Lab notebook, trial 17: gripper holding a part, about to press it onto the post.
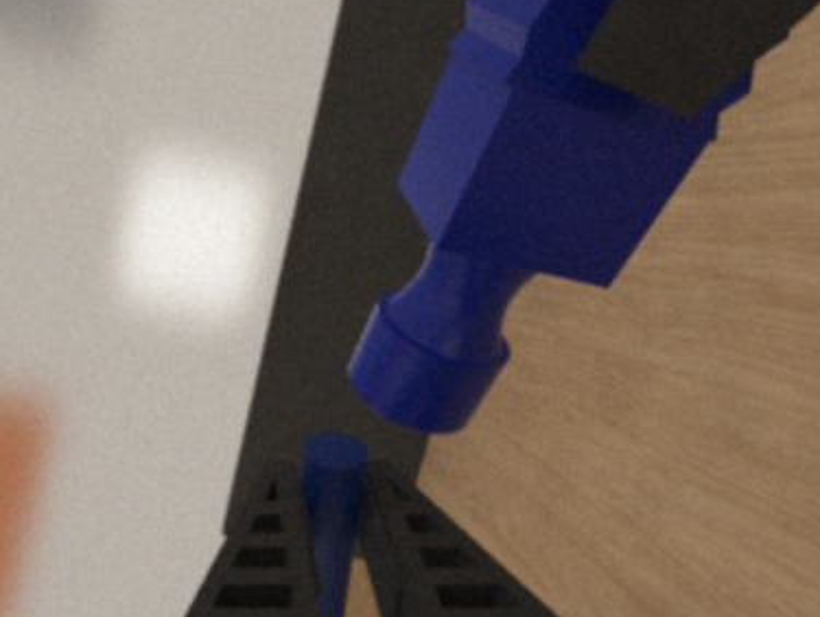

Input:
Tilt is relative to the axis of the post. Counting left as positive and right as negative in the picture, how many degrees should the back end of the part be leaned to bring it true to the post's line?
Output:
15°
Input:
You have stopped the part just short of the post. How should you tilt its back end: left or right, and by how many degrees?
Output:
Left, 15°
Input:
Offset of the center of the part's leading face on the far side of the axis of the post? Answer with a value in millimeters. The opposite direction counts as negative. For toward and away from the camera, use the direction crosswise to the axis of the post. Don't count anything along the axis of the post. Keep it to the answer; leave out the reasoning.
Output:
+5
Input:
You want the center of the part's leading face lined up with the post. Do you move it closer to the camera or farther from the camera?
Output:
closer
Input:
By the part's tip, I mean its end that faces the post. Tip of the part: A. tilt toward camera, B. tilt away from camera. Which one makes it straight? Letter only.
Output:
A
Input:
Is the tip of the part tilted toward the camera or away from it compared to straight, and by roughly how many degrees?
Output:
Away from the camera, 4°
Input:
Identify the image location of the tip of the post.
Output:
[336, 449]
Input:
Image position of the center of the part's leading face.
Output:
[408, 391]
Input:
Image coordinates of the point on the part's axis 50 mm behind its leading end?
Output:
[562, 103]
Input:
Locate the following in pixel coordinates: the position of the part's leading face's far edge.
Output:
[411, 359]
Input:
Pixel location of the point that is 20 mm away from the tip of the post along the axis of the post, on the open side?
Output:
[347, 352]
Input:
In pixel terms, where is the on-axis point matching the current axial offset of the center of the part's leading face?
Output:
[342, 396]
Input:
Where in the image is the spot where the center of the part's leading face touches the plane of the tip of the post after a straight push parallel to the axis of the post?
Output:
[399, 444]
